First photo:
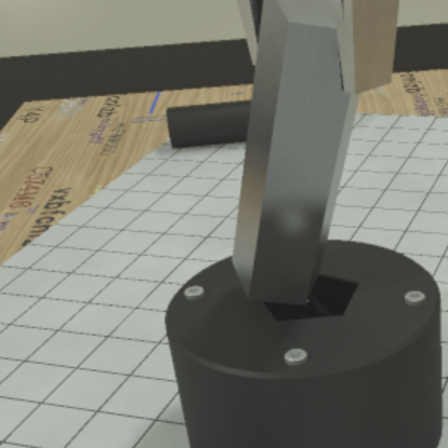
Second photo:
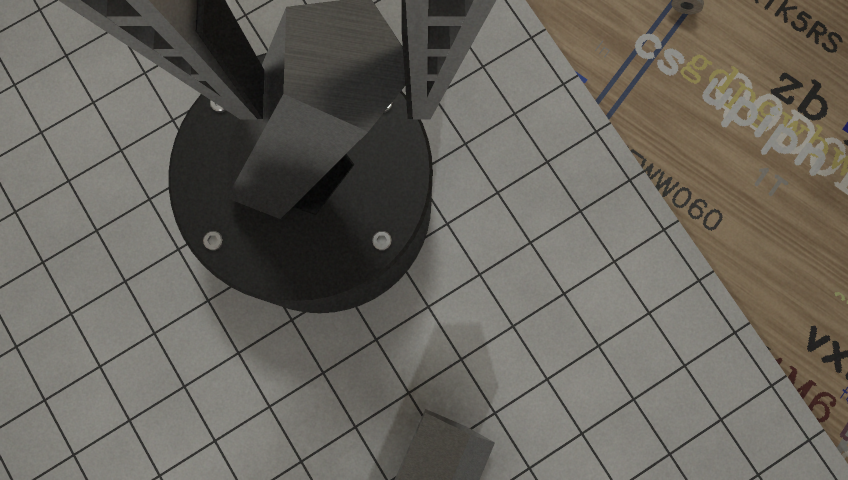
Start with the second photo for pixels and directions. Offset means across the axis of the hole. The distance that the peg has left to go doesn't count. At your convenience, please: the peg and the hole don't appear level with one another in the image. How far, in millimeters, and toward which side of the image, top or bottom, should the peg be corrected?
Toward the top, 4.5 mm
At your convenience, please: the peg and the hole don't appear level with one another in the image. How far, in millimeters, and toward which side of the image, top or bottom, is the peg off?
Toward the bottom, 4.5 mm
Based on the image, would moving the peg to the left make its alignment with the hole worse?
Yes
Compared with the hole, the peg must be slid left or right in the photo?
Right
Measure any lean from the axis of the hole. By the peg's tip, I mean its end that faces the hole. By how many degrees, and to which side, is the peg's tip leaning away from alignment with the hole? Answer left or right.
22 degrees, left
